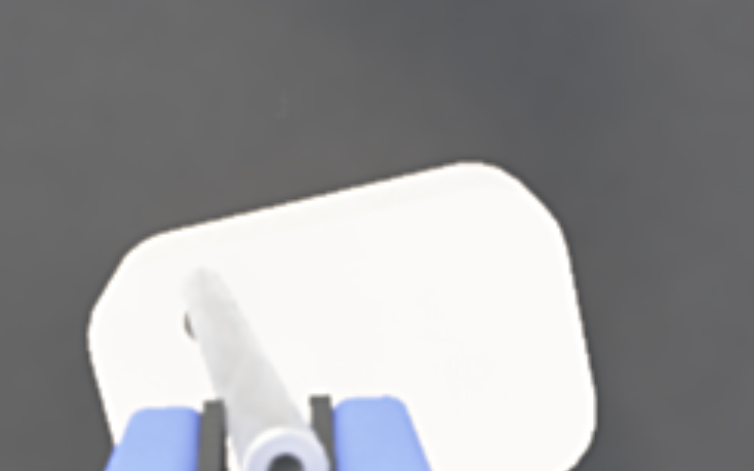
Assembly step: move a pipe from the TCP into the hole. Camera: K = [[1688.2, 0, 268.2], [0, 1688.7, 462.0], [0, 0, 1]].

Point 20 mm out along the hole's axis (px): (198, 351)
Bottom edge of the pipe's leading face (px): (203, 312)
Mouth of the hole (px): (205, 322)
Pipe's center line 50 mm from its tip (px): (225, 339)
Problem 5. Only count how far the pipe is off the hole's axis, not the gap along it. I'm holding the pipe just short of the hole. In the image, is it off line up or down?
up
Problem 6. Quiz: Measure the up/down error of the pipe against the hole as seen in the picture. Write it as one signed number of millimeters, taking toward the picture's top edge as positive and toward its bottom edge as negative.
+5 mm
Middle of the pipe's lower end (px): (203, 289)
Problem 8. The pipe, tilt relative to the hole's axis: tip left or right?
Left
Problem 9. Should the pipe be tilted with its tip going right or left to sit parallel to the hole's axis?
Right
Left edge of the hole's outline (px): (182, 322)
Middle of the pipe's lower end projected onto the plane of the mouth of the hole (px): (203, 286)
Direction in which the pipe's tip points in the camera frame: [-0.09, -0.22, 0.97]
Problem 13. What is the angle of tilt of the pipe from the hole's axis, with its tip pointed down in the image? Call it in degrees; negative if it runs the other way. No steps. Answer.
+3.7
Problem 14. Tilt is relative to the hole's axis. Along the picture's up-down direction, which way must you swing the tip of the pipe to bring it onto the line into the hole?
Upward
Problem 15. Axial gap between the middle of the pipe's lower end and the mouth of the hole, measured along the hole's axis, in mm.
Unclear from nearly end-on: probably 0 to 19 mm. A side view would settle it.
